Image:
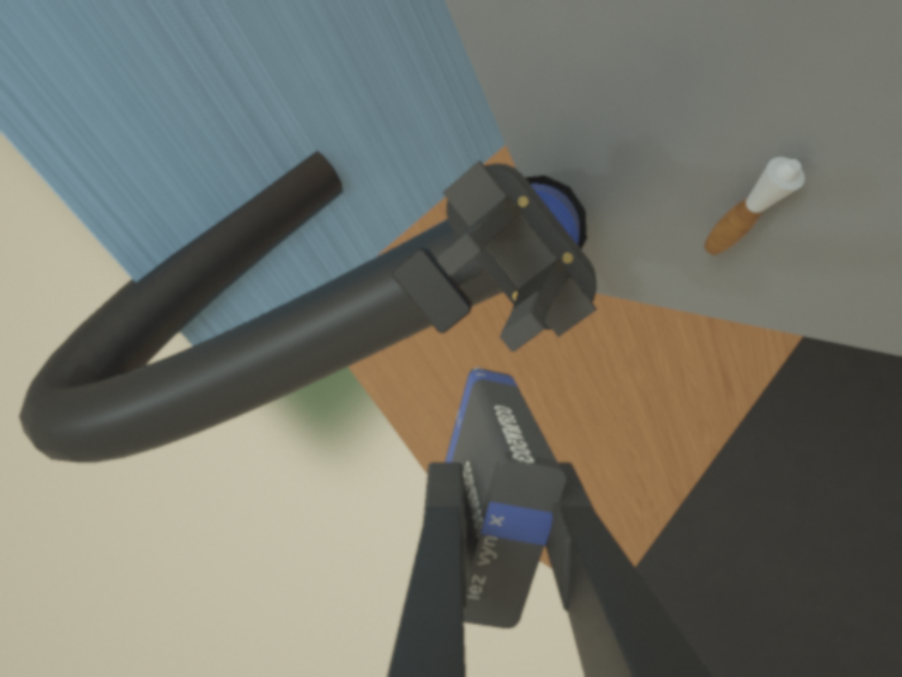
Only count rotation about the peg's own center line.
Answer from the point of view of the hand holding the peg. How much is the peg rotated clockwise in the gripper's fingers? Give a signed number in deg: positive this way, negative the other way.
+14
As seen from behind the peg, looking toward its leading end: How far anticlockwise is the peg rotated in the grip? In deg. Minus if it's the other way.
-14
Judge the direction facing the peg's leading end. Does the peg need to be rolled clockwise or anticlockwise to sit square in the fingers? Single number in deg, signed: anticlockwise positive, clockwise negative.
-14
